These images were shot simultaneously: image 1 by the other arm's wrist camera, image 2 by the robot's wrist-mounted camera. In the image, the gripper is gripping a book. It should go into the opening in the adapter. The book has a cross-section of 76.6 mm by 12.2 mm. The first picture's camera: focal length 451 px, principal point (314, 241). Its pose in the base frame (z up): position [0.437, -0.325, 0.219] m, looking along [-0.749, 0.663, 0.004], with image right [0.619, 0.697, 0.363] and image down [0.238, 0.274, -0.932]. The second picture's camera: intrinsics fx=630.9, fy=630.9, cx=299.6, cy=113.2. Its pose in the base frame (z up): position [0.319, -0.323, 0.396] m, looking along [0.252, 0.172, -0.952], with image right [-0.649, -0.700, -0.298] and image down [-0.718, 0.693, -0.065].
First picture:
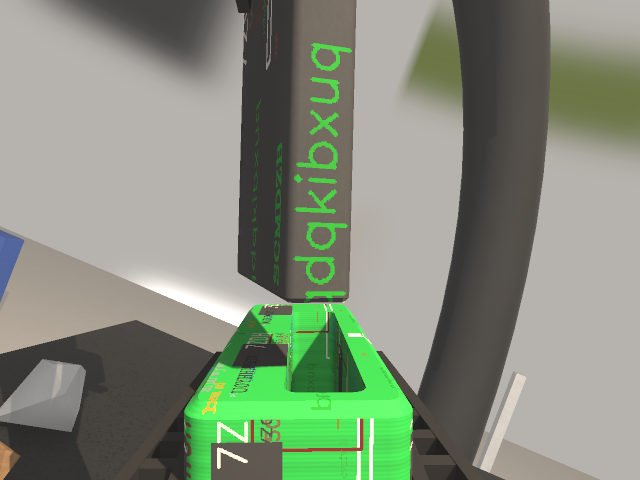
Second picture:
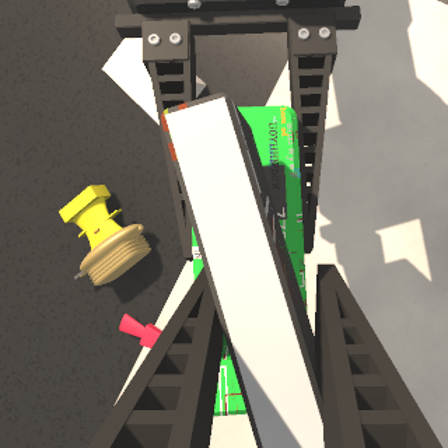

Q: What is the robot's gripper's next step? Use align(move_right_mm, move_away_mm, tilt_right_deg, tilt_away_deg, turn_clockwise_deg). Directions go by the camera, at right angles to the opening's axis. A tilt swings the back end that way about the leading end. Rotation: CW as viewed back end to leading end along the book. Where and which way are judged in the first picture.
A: align(10.4, -0.6, -1, -1, 14)

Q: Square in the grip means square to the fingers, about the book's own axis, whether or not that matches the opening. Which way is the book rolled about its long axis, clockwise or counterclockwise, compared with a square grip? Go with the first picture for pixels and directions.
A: counterclockwise

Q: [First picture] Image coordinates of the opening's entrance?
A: (317, 338)

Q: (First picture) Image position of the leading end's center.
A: (276, 283)

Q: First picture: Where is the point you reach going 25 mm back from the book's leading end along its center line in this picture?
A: (279, 186)

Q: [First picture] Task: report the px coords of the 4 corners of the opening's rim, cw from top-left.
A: (291, 311), (333, 311), (368, 392), (283, 392)

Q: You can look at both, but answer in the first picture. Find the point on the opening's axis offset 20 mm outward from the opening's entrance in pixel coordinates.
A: (317, 260)

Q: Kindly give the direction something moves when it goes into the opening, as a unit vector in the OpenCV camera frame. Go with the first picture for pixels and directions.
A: [0.00, 1.00, 0.02]

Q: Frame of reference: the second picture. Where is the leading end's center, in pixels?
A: (265, 243)

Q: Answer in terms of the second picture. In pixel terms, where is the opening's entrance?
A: (234, 239)

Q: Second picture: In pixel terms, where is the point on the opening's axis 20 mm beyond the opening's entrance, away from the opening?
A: (232, 245)

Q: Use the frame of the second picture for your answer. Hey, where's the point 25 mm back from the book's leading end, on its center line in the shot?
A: (265, 255)

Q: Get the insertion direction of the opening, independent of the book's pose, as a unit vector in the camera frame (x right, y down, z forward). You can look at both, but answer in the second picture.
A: [-0.06, 0.10, 0.99]

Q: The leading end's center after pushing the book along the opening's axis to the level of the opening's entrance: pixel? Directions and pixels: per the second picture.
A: (265, 239)

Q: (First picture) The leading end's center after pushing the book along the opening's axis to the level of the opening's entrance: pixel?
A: (276, 338)

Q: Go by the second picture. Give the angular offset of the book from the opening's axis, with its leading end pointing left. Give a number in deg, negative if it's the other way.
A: -1

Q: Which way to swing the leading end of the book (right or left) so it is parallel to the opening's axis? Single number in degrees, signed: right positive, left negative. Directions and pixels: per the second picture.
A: -1
